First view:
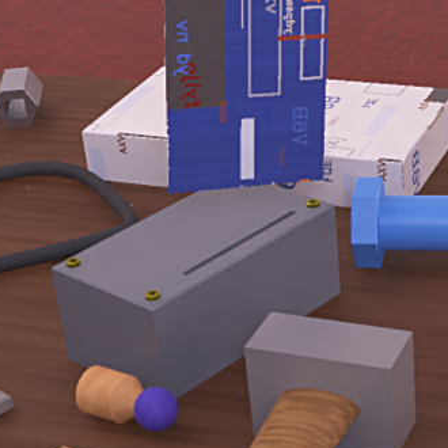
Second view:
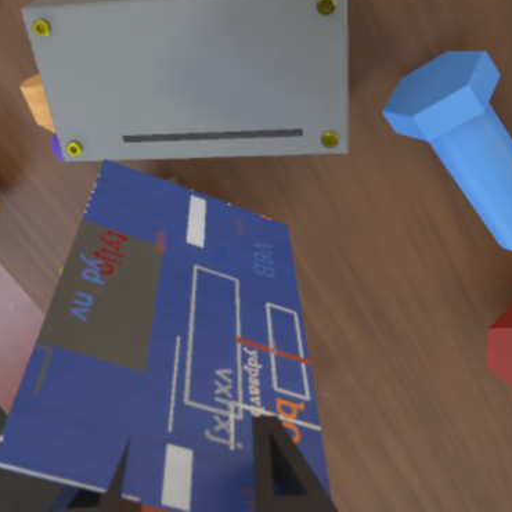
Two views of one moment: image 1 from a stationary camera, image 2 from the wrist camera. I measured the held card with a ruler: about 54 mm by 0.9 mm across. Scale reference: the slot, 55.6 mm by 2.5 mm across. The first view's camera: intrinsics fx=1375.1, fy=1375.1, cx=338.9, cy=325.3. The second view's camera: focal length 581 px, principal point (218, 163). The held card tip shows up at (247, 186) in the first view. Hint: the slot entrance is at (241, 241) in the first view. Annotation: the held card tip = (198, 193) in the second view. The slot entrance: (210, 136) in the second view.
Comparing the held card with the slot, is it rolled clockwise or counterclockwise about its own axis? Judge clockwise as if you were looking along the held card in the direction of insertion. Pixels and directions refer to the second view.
clockwise

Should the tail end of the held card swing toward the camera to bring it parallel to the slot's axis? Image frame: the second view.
no

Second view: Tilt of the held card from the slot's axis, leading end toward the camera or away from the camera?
away

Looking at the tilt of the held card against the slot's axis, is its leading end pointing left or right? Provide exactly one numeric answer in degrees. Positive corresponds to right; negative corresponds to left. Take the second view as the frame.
-7

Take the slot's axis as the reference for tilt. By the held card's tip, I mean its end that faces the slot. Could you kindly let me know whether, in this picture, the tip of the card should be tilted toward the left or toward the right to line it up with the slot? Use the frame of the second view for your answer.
The tip should be tilted toward the right.

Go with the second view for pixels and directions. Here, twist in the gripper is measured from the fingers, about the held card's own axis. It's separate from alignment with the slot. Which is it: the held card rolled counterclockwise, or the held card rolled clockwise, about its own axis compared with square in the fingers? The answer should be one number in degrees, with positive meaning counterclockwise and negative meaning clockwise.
-30

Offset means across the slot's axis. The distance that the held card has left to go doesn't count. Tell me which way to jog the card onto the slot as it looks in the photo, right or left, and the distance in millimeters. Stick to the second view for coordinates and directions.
Left, 2.2 millimeters

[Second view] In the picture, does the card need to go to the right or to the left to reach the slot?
It needs to go to the left.

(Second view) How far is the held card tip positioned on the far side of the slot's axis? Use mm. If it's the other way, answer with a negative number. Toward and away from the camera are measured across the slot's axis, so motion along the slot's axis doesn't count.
5.5

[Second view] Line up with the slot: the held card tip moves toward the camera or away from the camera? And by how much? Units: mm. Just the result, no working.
5.5 mm toward
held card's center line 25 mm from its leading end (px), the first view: (247, 114)
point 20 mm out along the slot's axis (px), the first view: (235, 189)
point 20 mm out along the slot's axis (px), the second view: (198, 169)
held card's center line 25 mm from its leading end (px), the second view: (194, 250)
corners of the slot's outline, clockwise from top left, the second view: (122, 135), (302, 128), (303, 136), (123, 142)
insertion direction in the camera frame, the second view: [0.15, -0.50, 0.85]
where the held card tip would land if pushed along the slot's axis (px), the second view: (211, 153)
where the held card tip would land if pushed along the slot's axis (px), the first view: (253, 246)

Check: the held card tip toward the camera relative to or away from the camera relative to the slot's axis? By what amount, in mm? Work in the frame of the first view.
4.4 mm toward
